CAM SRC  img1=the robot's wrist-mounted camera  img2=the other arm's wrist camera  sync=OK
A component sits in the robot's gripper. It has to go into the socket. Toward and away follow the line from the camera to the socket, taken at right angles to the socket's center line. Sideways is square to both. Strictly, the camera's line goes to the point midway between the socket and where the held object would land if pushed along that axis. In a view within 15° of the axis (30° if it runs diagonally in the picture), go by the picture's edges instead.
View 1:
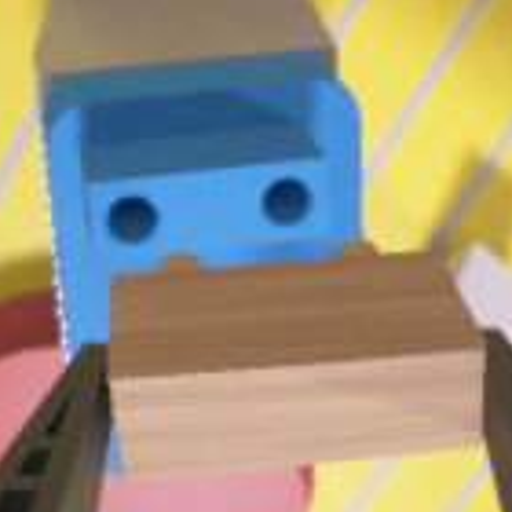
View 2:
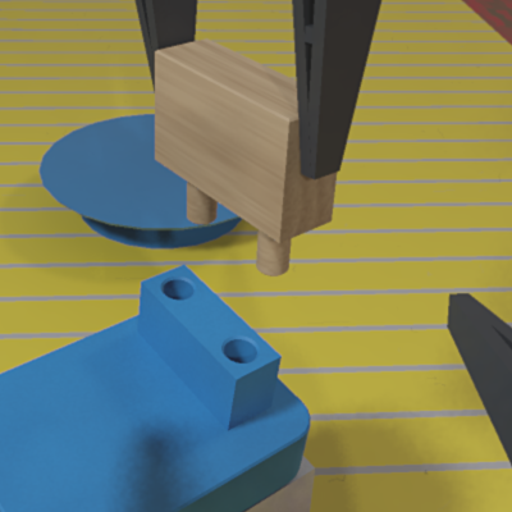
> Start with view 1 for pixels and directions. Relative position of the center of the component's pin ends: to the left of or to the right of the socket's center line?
right
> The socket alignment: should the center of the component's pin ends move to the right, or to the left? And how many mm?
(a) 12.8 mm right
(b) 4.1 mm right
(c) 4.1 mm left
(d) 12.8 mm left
c
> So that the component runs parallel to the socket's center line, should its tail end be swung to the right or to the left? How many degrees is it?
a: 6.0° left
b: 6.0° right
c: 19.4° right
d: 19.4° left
b
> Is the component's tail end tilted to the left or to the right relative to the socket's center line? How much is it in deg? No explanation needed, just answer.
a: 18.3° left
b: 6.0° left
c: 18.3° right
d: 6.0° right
b
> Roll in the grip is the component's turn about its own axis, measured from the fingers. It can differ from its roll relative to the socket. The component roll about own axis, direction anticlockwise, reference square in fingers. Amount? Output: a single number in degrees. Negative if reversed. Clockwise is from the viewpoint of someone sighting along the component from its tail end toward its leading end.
-0.1
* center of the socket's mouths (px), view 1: (210, 210)
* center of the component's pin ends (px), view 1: (268, 265)
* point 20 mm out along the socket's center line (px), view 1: (234, 264)
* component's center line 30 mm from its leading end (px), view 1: (293, 377)
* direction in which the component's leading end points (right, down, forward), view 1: [-0.11, -0.35, 0.93]
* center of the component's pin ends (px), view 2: (235, 242)
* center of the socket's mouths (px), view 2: (208, 317)
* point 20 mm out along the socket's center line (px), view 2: (217, 250)
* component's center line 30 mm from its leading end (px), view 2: (241, 114)
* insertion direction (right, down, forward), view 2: [-0.10, 0.83, 0.55]
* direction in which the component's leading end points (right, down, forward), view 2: [-0.03, 0.88, 0.48]
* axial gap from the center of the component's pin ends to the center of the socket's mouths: 24.3 mm
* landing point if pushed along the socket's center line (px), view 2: (223, 325)
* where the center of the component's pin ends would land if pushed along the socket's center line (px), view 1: (235, 199)
